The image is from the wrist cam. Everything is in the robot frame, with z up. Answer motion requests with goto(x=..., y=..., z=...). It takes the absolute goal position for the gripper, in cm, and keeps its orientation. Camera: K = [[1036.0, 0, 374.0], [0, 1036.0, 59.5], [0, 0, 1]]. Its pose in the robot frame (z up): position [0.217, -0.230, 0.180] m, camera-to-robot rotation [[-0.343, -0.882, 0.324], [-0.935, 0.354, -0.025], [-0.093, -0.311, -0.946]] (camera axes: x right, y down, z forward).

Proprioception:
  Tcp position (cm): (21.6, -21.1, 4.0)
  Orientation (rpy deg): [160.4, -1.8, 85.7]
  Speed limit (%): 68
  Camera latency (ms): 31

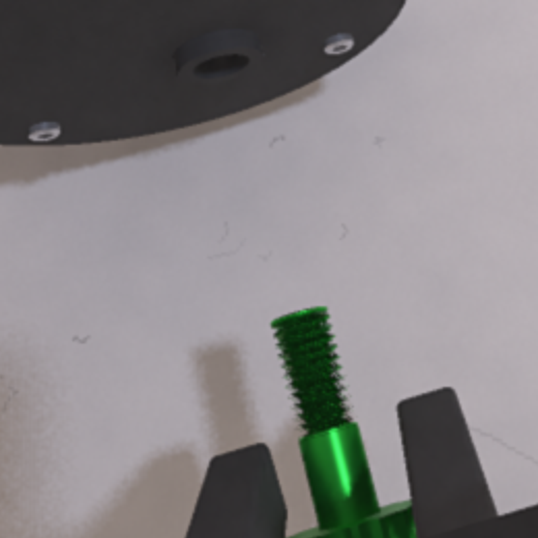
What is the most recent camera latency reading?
31 ms

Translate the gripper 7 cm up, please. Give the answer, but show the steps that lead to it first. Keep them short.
Now at (21.6, -21.1, 4.0)
Move by (0.0, 0.0, 7.0)
x: 21.6 + 0.0 = 21.6
y: -21.1 + 0.0 = -21.1
z: 4.0 + 7.0 = 11.0
So: goto(x=21.6, y=-21.1, z=11.0)
